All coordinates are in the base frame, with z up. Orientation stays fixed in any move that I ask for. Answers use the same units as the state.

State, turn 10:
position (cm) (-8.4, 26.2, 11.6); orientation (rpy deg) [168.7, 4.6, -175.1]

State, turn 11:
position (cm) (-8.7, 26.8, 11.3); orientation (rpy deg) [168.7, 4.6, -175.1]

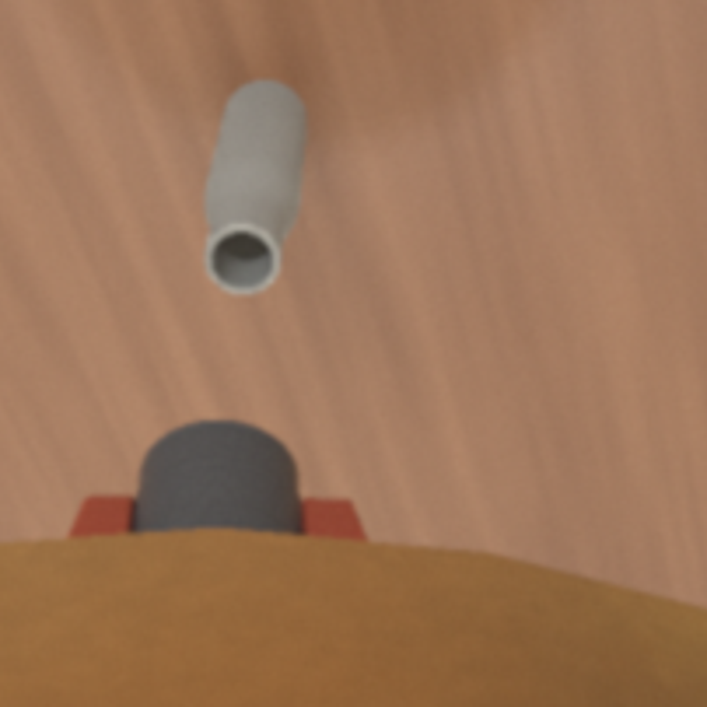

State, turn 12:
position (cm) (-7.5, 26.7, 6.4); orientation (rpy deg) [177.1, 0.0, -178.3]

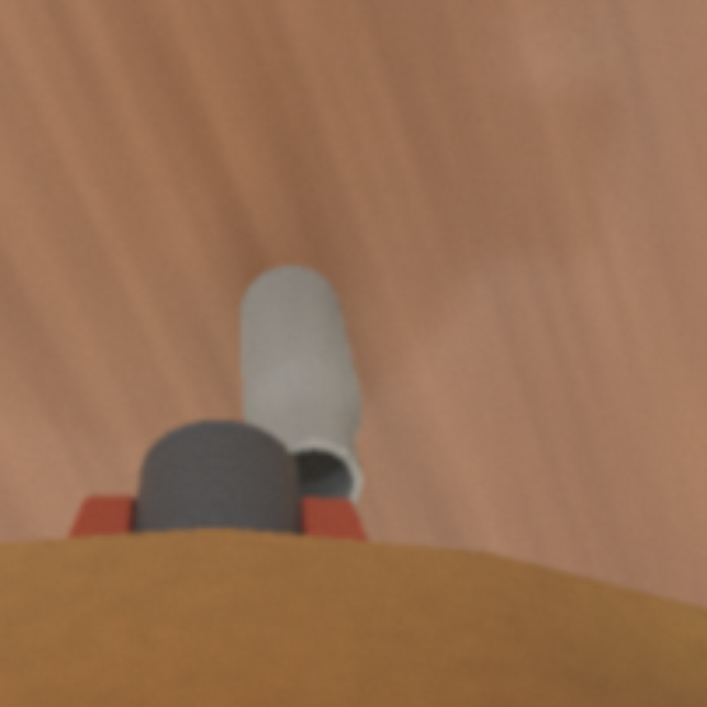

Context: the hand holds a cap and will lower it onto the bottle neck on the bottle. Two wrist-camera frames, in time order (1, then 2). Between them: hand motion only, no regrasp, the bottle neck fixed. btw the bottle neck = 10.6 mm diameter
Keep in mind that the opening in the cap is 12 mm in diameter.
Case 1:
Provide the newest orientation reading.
[177.1, 0.0, -178.3]
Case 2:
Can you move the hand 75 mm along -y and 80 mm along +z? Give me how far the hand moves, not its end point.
(0.0, -7.5, 8.0)
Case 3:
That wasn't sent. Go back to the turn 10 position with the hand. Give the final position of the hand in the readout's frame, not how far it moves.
(-8.4, 26.2, 11.6)
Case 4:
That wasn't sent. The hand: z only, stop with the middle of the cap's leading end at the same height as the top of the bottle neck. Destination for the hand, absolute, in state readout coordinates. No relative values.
(-7.5, 26.7, 5.9)
